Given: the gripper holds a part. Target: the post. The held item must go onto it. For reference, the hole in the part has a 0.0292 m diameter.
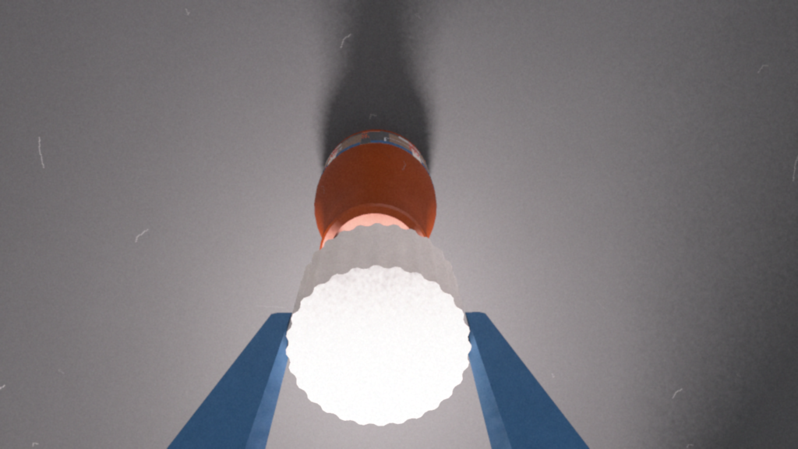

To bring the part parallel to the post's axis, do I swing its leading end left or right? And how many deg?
0°
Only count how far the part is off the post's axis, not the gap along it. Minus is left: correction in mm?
-1.1 mm
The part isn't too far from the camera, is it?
No, it isn't.
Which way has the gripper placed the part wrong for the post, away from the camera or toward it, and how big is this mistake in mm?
Toward the camera, 1.1 mm.
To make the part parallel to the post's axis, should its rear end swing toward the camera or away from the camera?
Toward
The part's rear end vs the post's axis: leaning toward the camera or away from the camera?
Away
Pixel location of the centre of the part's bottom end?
(379, 296)
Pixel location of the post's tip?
(374, 257)
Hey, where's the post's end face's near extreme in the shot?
(375, 206)
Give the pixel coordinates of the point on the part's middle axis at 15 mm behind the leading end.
(378, 333)
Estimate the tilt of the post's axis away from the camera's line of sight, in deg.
20
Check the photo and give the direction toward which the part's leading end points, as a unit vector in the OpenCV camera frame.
[-0.03, -0.36, 0.93]
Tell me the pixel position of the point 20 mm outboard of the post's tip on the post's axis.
(374, 288)
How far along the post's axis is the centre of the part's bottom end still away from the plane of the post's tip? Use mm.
26.9 mm
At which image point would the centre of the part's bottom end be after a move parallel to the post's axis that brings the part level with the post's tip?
(379, 253)
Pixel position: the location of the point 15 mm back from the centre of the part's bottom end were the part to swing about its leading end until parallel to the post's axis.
(379, 329)
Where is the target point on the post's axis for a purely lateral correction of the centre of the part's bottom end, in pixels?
(373, 301)
